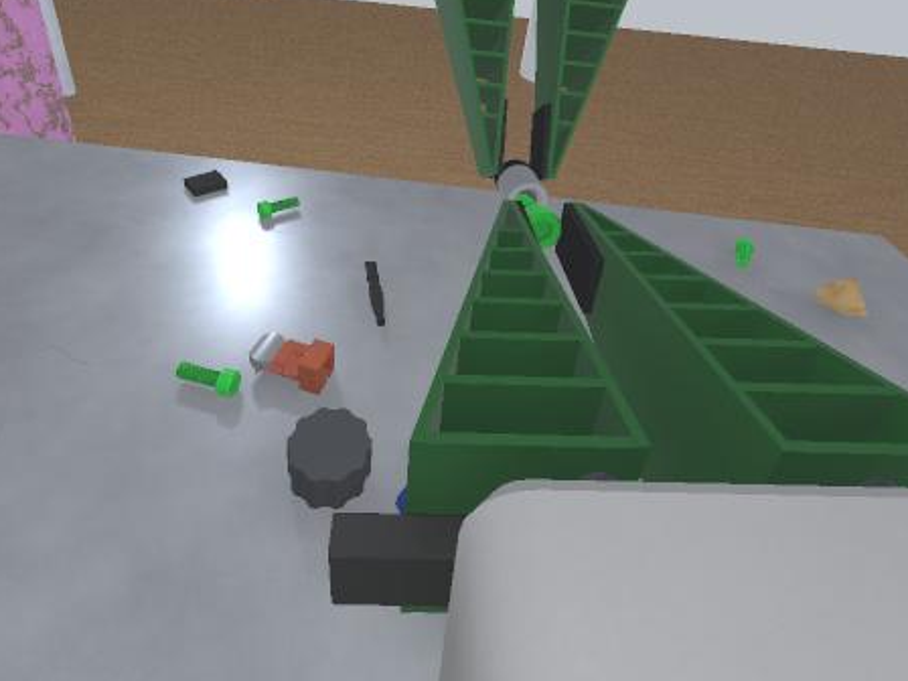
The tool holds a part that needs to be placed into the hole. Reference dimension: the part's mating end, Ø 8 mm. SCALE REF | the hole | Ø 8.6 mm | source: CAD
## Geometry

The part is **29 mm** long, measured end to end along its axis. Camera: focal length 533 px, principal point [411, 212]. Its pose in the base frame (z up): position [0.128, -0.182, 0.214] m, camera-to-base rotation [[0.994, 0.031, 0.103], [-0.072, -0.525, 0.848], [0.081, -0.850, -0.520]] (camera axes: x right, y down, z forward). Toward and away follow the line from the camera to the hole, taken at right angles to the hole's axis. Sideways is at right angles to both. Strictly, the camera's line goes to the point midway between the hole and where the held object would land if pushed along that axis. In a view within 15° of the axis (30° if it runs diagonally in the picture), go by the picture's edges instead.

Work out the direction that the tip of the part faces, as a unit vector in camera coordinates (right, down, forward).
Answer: [0.00, -0.27, 0.96]
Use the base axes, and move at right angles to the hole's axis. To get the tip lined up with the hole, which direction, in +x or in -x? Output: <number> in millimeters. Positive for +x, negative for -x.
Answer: 8.7
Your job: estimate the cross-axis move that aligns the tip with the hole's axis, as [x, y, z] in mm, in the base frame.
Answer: [8.7, -0.4, -8.3]
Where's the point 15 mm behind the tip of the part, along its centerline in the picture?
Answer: [530, 216]
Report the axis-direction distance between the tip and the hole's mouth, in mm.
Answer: 18.6
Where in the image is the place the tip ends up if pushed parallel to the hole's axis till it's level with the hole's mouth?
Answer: [508, 181]
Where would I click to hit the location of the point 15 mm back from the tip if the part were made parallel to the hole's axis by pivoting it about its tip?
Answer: [533, 226]
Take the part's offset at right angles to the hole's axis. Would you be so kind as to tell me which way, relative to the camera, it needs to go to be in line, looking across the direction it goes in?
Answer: Away from the camera
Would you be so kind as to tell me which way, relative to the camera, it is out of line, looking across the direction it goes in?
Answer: Toward the camera
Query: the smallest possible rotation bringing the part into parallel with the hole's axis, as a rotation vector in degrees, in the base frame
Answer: [13, 0, 5]
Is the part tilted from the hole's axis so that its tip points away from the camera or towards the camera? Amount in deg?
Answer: 14° away
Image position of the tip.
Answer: [521, 204]
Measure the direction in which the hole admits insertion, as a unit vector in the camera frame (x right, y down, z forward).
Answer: [-0.08, -0.49, 0.87]
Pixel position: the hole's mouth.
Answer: [527, 201]
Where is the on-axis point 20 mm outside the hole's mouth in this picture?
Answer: [542, 228]
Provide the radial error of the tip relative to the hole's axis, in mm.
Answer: 12.1
